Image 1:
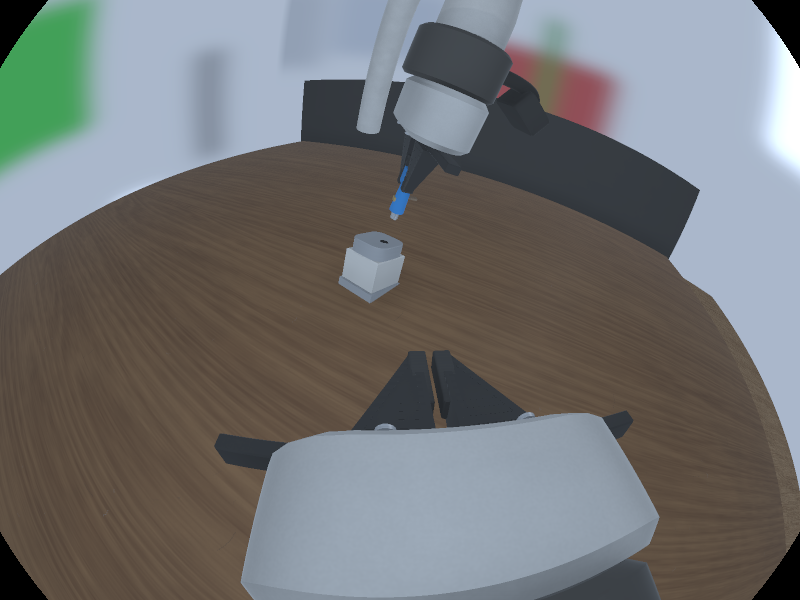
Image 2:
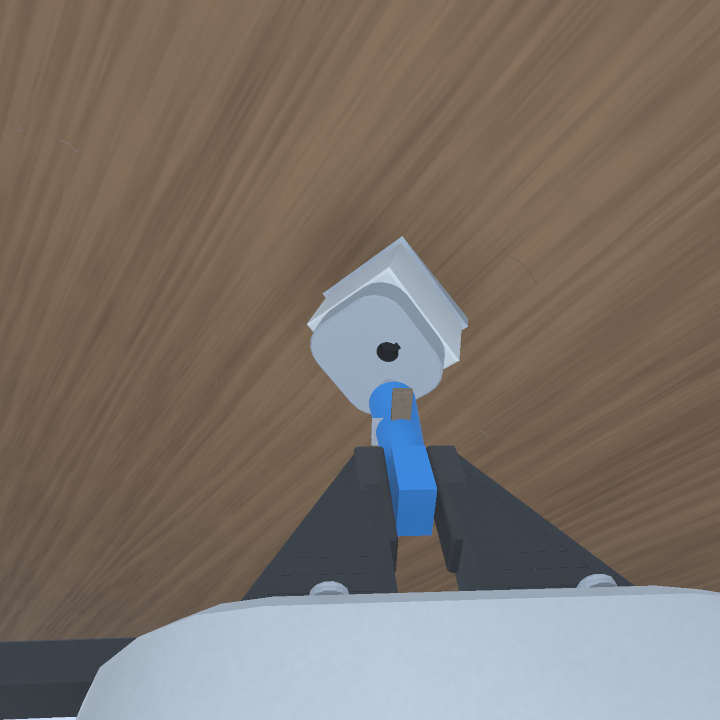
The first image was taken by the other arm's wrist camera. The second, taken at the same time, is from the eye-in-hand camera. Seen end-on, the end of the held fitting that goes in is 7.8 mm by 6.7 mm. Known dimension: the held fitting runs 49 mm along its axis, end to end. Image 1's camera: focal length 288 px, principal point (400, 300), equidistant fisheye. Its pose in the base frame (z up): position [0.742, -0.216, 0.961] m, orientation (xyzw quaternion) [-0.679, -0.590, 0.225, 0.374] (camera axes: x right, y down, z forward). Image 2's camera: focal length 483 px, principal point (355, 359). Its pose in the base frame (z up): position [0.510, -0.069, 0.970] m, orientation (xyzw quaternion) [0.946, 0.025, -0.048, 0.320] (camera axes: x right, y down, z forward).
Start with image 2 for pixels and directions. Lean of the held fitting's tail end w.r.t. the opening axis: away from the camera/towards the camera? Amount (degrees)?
towards, 6°
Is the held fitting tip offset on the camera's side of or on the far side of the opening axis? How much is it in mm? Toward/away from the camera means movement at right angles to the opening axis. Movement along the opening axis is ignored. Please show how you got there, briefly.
Image 2: leading end at (389, 388), opening at (387, 352)
Image 1: leading end at (393, 217), opening at (384, 241)
Let g be the gap along the axis, d the offset away from image 2's camera, and s the offset to the right in image 2
s ≈ 3.9 mm
In image 2 it looks 9.7 mm out along the axis: 0.49 g + 0.87 d - 0.02 s = 9.7
In image 1 it looks 22.7 mm out along the axis: 0.95 g - 0.02 d - 0.32 s = 22.7
Solving: g = 25.1 mm, d = -2.9 mm
Final answer: camera's side, 2.9 mm
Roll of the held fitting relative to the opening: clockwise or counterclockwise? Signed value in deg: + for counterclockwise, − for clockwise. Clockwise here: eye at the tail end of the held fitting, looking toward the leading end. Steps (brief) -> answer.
Across its leading end, its midline runs from (375, 388) to (402, 388)
Matched to the opening, that would run from (378, 395) to (400, 380)
So it's rolled about 40° clockwise
Final answer: -40
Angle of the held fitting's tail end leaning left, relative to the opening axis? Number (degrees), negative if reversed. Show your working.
Leading end at (389, 388)
30 mm back along its center line: (403, 454)
If it were straight, that would be at (369, 456)
The difference has a component of 31.7 px right
At about 4.31 px/mm, that's 31.7 / 4.31 = 7.4 mm
Its tail end leans asin(7.4 / 30) = 14° that way, so its leading end points left
Final answer: -14
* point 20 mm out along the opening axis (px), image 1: (388, 221)
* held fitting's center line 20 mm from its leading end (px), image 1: (401, 198)
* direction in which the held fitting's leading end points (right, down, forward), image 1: [-0.33, 0.66, 0.67]
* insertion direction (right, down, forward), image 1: [-0.24, 0.84, 0.49]
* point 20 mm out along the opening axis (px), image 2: (376, 383)
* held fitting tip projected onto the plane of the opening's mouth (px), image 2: (401, 348)
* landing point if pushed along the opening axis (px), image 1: (387, 243)
